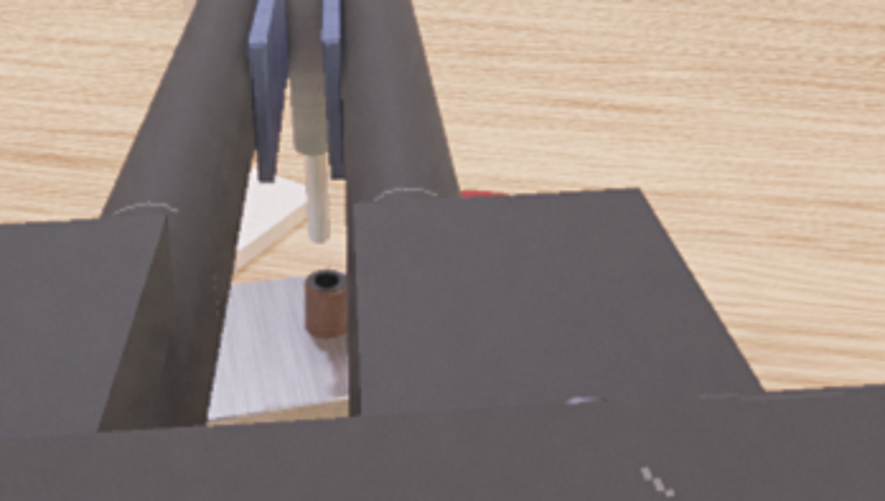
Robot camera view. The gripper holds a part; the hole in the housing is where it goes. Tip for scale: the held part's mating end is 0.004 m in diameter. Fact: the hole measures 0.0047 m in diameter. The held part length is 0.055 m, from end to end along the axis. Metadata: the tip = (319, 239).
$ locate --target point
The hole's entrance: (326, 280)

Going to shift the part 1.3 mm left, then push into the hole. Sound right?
Not yet. That move goes the wrong way. Swing the part's top 3° right, pivoting on its tip. Shift the part 1.3 mm right. Then slide it straight in.
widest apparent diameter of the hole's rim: 26 px
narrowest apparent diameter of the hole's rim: 15 px
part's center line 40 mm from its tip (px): (307, 25)
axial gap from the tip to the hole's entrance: 7.7 mm
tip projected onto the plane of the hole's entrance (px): (319, 279)
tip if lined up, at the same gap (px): (327, 240)
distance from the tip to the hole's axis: 1.4 mm
